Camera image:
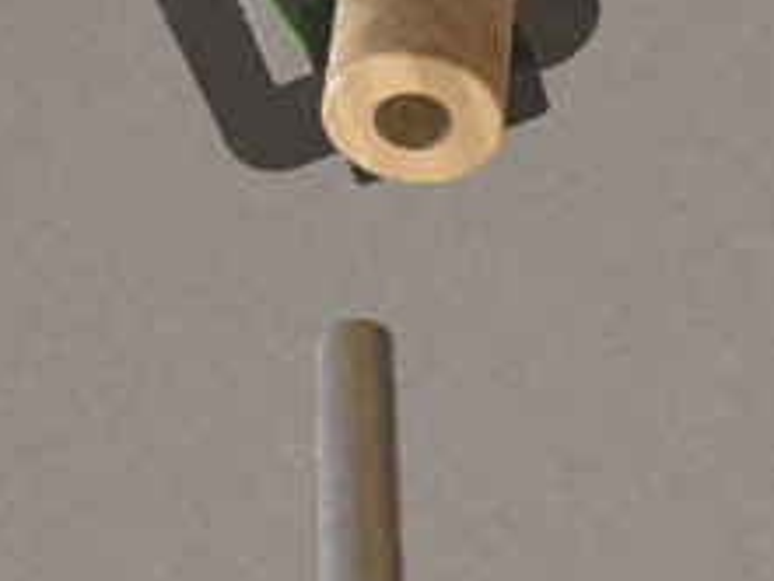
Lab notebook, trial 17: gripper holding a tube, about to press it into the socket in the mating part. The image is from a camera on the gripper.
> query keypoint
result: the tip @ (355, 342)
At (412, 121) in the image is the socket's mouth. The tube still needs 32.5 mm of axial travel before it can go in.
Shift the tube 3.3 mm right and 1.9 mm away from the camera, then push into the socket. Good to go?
Not yet. Swing the tube's tail end 7° left, pivoting on its tip. Then make that move, and push it straight in.
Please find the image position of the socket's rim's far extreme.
(409, 150)
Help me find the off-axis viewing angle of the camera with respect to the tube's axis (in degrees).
52°
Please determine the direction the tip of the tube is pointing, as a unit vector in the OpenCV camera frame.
[-0.06, -0.86, 0.51]
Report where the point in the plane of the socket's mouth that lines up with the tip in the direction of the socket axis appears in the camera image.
(384, 105)
